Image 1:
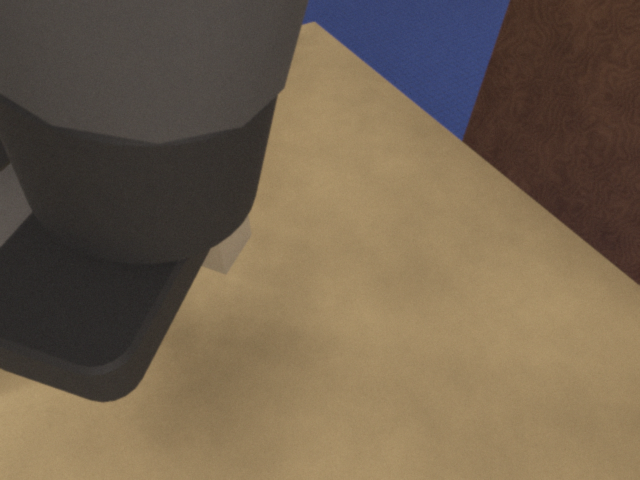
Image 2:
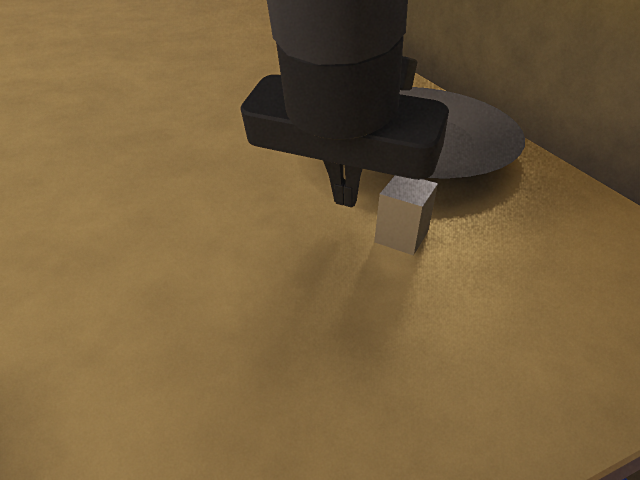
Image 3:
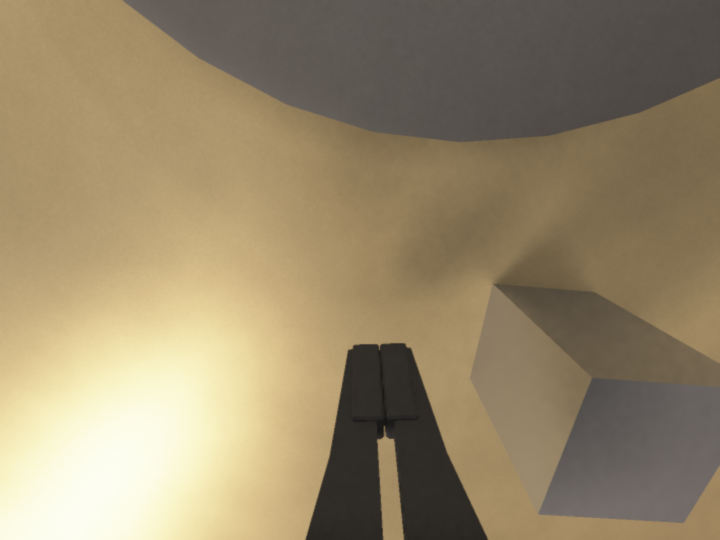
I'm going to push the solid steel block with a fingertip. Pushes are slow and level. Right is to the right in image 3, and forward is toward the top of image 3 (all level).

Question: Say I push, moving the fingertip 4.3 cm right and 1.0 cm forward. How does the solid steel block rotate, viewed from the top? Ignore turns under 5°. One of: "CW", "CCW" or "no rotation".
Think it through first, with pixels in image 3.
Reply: The push goes from [379, 353] to [545, 321].
In image 3, it goes mostly right.
The center of mass is at [571, 382]. Projected to the push's height, it's at [556, 366].
The push's line passes above the center of mass.
Pushing right, above the center of mass, turns it clockwise.
Answer: CW

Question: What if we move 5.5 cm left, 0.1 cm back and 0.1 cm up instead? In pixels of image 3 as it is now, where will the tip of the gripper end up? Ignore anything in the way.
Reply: [176, 359]

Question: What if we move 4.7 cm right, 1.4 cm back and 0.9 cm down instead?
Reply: [524, 373]

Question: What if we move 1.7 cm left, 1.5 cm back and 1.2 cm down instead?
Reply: [323, 373]
